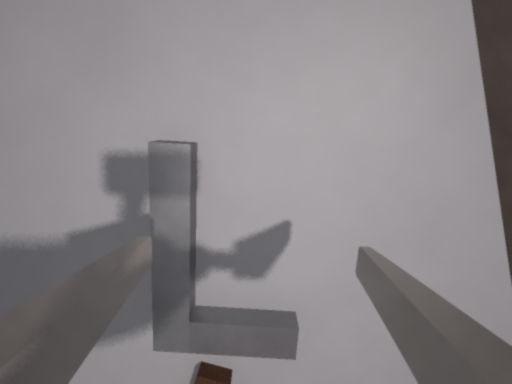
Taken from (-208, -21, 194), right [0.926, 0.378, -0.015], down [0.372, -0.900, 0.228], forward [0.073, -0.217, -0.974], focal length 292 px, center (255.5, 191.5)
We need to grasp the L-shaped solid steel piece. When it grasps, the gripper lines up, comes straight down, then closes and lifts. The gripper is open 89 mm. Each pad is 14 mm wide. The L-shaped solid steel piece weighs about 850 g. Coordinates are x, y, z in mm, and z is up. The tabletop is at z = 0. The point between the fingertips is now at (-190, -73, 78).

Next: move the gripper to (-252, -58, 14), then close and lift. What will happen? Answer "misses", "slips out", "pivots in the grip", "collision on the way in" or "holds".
pivots in the grip
